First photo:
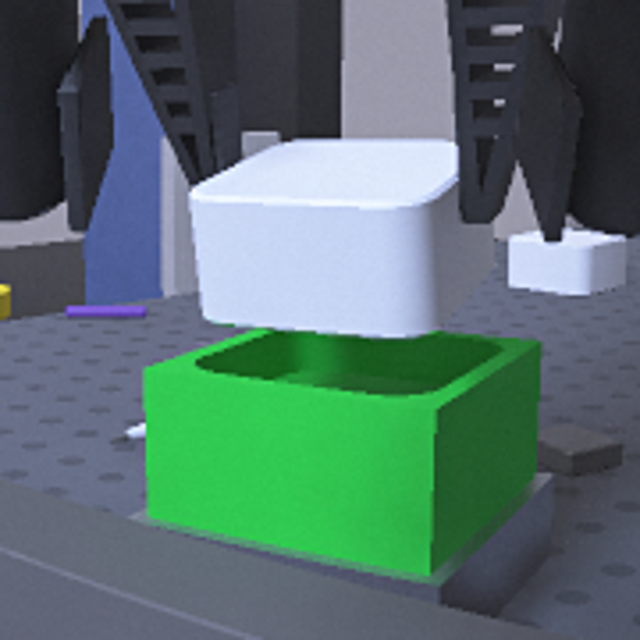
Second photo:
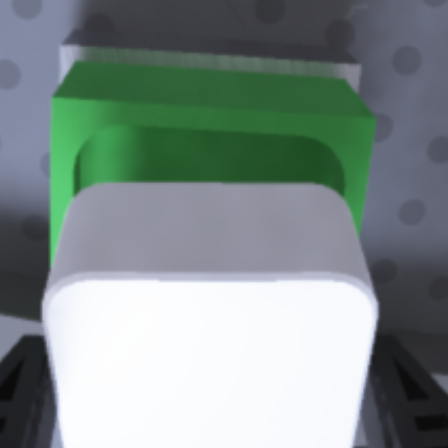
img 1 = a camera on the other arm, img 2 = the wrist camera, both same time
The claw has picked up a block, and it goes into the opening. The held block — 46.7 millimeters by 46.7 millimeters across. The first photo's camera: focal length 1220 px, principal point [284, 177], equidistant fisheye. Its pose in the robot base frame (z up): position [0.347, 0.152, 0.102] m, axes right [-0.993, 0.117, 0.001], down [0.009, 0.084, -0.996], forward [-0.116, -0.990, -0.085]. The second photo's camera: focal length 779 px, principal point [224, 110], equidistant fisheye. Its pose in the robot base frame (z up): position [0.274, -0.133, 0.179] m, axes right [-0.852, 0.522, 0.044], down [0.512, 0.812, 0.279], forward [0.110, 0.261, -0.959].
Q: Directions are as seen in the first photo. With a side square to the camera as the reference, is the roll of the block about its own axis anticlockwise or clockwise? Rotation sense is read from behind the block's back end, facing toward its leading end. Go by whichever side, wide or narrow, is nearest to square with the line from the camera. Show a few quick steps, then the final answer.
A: Across its leading end, its midline runs from [248, 284] to [466, 298]
Square to the camera, that would run from [236, 299] to [470, 282]
So it's rolled about 23° clockwise
Answer: Clockwise

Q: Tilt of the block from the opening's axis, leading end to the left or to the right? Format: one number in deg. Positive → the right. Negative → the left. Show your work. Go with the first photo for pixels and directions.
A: Leading end at [353, 291]
20 mm back along its center line: [346, 190]
If it were straight, that would be at [354, 187]
The difference has a component of 8.2 px to the left
At about 5.33 px/mm, that's 8.2 / 5.33 = 1.5 mm
Its back end leans asin(1.5 / 20) = 4° that way, so its leading end points to the right
Answer: 4

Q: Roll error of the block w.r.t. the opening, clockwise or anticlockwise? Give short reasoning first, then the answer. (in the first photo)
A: Across its leading end, its midline runs from [248, 284] to [466, 298]
Matched to the opening, that would run from [252, 282] to [464, 301]
So it's rolled about 4° anticlockwise
Answer: Anticlockwise

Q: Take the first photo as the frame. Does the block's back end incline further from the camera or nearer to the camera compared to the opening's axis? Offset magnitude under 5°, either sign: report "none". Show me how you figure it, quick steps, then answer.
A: If it were straight, the block would be seen about 80° from end-on
It's seen about 71° from end-on
Its back end leans 80 - 71 = 9° nearer to the camera, so its leading end points further from the camera
Answer: Nearer

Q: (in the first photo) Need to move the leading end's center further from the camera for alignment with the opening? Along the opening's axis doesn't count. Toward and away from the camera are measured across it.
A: Yes
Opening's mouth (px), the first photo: [353, 355]
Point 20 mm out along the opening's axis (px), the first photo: [354, 253]
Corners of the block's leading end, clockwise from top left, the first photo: [193, 323], [296, 250], [499, 261], [427, 343]
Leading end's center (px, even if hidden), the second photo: [207, 295]
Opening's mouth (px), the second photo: [204, 256]
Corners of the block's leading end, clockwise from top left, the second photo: [67, 183], [349, 184], [323, 383], [89, 383]
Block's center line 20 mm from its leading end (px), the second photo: [208, 378]
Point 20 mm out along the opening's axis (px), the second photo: [206, 311]
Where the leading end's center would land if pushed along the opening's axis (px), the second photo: [205, 261]
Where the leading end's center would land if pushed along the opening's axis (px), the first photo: [353, 356]
